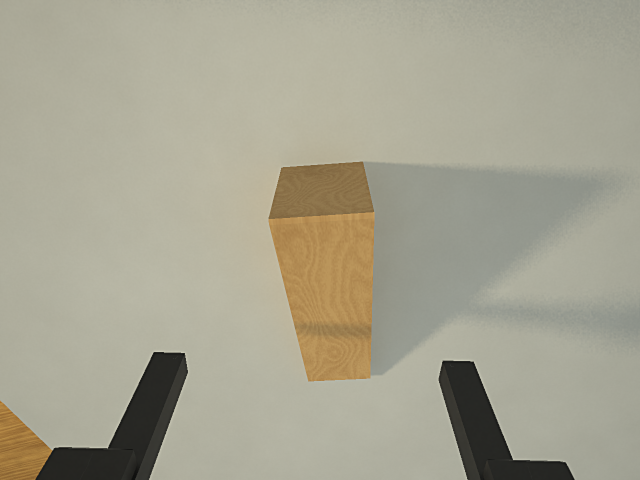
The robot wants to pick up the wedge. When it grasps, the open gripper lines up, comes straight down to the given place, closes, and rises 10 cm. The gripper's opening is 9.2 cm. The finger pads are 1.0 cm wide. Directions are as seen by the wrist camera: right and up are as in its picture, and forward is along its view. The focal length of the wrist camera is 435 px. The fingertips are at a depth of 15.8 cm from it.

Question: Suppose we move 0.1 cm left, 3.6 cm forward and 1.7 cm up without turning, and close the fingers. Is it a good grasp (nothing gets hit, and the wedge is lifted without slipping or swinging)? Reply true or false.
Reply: true

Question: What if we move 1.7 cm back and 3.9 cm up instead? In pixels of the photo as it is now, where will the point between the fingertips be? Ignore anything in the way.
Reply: (312, 260)

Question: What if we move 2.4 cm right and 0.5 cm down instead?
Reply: (380, 378)
